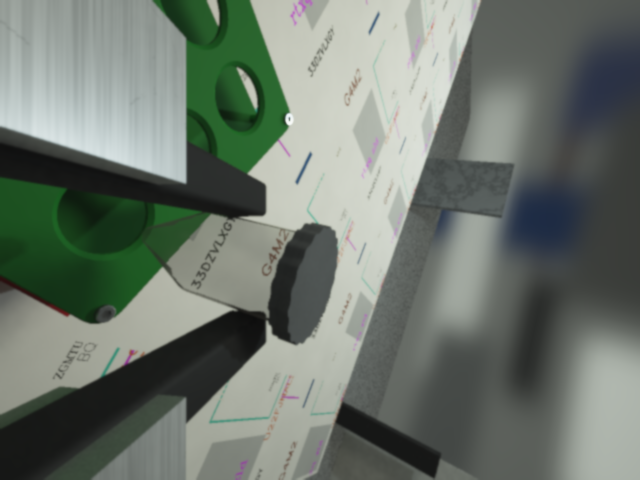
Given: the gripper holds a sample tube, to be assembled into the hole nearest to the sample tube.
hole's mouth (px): [110, 215]
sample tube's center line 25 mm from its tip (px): [211, 253]
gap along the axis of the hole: 18.8 mm
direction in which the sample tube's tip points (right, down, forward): [-0.92, -0.22, 0.34]
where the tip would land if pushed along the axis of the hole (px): [120, 225]
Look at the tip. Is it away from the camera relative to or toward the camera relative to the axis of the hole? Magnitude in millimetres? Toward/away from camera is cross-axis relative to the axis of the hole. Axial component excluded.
4.5 mm away
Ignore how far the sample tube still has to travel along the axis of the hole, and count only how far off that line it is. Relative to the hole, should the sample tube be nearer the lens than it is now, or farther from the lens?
Nearer
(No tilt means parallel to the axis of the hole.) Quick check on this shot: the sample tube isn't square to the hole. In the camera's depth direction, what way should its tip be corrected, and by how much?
Away from the camera, 10.1°
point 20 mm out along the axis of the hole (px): [142, 226]
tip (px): [150, 235]
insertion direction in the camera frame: [-0.84, -0.20, 0.50]
